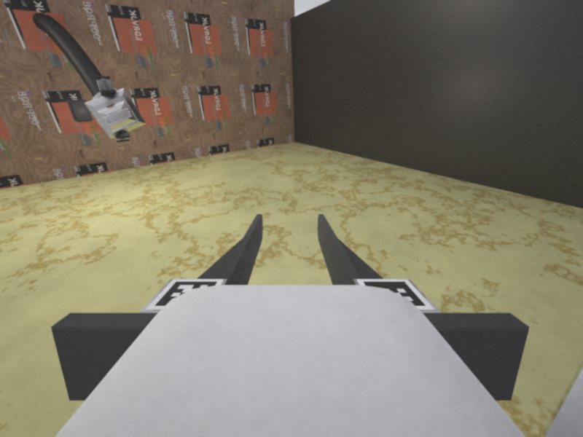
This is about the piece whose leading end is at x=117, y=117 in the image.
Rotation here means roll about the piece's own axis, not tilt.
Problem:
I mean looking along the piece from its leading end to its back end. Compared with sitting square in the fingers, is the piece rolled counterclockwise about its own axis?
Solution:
Yes
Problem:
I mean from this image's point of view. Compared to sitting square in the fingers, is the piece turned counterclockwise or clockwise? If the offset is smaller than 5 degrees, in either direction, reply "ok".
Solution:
Counterclockwise
